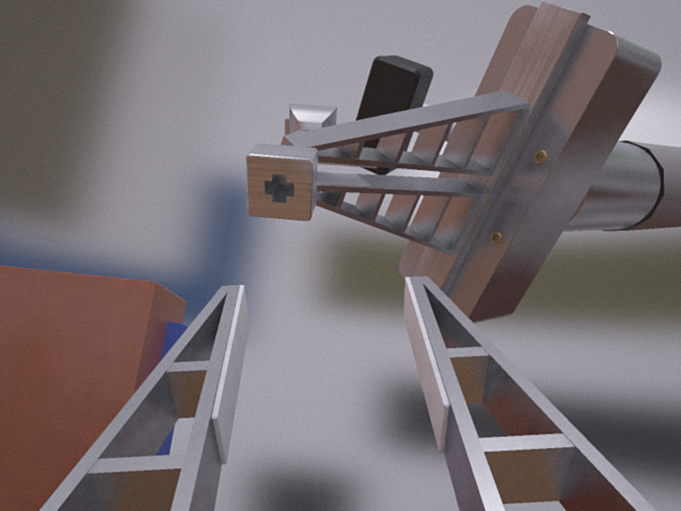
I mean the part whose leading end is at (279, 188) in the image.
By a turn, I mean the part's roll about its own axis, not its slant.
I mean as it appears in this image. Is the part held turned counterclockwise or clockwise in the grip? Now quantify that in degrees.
counterclockwise, 15°
